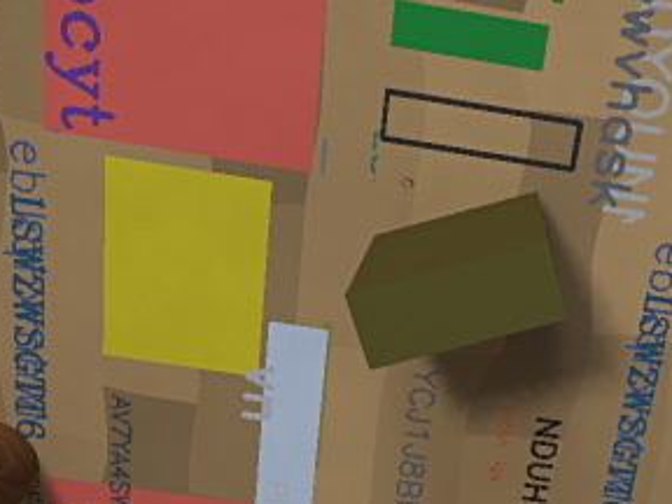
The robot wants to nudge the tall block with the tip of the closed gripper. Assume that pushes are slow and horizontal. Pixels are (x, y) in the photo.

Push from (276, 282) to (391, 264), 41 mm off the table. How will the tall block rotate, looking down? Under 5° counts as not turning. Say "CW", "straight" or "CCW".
CW
